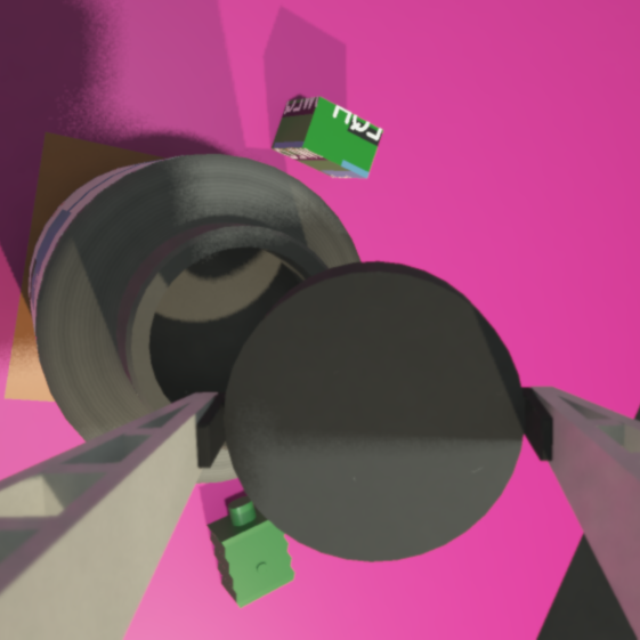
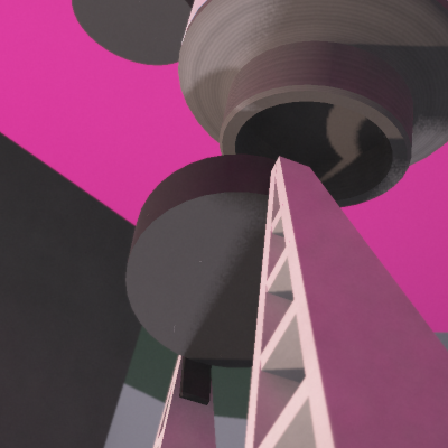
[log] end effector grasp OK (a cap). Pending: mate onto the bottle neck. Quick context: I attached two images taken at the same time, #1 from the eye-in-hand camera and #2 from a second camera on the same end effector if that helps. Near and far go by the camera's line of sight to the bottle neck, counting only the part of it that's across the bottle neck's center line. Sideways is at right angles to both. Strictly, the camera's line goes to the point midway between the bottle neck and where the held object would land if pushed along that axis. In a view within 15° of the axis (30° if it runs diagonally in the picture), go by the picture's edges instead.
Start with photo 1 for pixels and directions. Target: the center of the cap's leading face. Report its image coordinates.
[374, 392]
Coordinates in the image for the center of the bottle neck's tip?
[245, 340]
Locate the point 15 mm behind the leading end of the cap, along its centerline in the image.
[374, 415]
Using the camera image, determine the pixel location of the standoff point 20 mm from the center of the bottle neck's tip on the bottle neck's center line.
[274, 359]
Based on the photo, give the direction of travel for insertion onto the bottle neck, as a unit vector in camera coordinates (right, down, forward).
[-0.44, -0.13, 0.89]
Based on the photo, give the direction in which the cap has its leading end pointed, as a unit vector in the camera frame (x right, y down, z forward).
[-0.02, -0.15, 0.99]
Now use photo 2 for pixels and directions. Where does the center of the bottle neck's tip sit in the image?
[311, 155]
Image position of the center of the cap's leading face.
[236, 244]
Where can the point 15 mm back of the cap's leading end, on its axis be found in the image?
[236, 279]
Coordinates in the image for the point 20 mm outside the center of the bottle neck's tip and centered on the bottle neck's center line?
[303, 219]
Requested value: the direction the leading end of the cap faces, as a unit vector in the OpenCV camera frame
[0.06, -0.55, 0.83]
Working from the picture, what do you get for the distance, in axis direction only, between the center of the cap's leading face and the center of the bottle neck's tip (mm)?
20.1 mm
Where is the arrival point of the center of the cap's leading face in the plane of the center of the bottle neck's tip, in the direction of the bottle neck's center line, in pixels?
[248, 185]
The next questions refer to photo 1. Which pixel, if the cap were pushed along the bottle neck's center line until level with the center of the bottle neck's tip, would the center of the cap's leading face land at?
[336, 371]
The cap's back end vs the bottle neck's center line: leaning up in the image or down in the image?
Down
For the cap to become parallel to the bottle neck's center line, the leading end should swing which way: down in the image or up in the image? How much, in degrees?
Down, 15°
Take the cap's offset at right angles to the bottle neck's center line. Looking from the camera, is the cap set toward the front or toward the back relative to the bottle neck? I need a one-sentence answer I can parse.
It is set toward the back.
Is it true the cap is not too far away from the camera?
No
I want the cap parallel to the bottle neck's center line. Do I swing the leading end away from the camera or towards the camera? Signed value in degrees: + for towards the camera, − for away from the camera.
21
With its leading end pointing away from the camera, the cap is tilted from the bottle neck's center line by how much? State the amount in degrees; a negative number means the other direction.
21
